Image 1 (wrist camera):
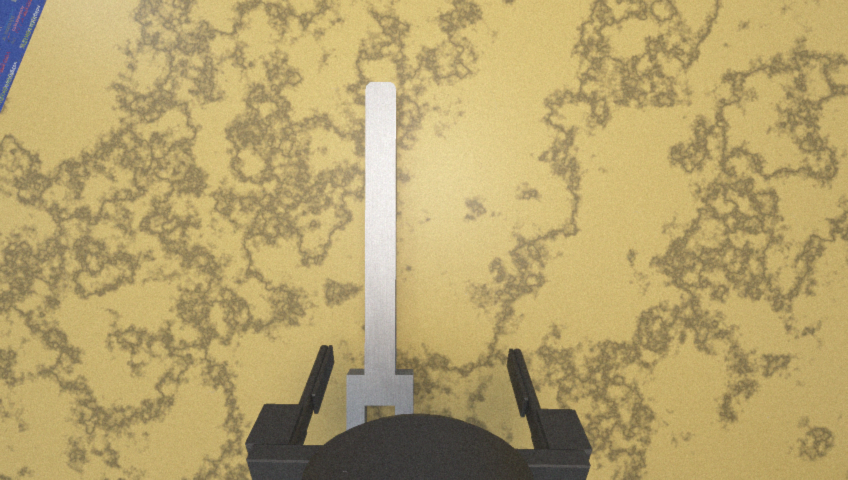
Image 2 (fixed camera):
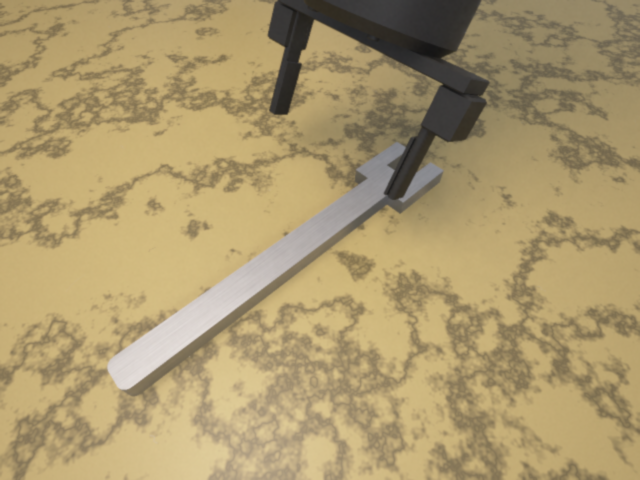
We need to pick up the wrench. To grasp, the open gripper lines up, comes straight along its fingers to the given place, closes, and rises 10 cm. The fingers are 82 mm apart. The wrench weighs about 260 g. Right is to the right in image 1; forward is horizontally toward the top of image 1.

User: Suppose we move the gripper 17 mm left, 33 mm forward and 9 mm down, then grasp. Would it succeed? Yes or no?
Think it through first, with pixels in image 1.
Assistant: Open fingertips: (303, 280) and (468, 283)
Their height above the table: 22 mm
Way in: clear.
Between the pads: nothing. They close 11 mm short of it.
Answer: No
